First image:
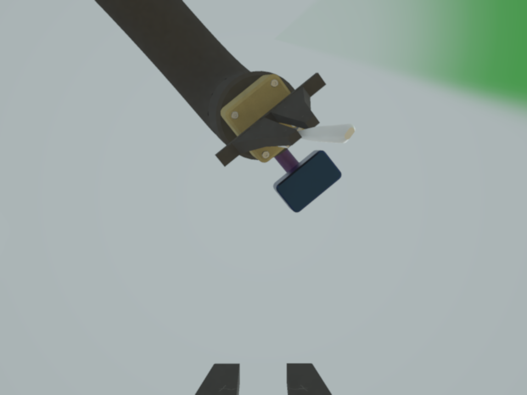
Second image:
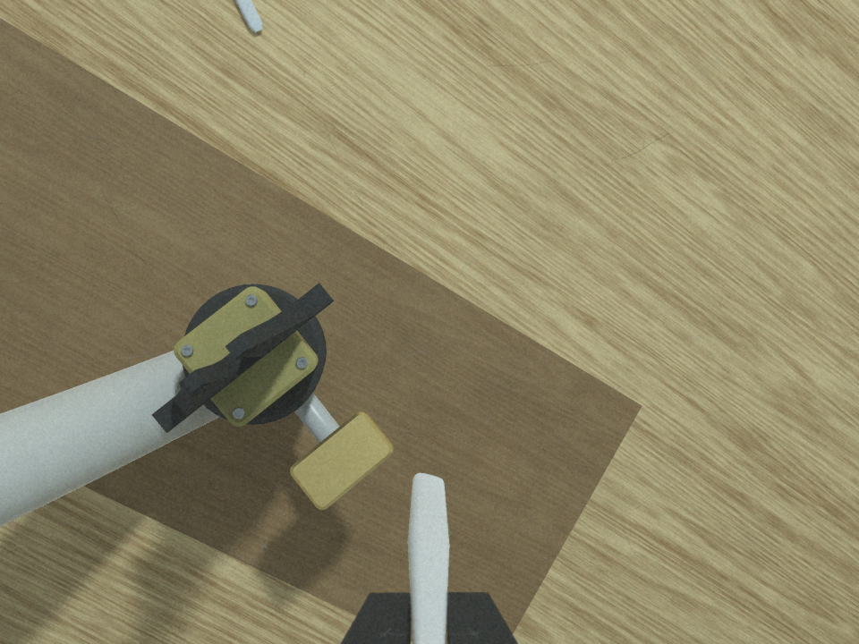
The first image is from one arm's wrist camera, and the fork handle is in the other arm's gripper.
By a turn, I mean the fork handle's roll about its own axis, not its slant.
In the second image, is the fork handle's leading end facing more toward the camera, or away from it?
away
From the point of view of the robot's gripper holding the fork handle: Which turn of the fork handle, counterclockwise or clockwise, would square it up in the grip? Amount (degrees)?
15° counterclockwise
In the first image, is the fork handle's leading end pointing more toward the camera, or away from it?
toward
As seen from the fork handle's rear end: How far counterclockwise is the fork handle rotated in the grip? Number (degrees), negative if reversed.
-15
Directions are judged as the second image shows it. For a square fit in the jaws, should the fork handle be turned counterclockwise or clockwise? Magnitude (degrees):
15° counterclockwise
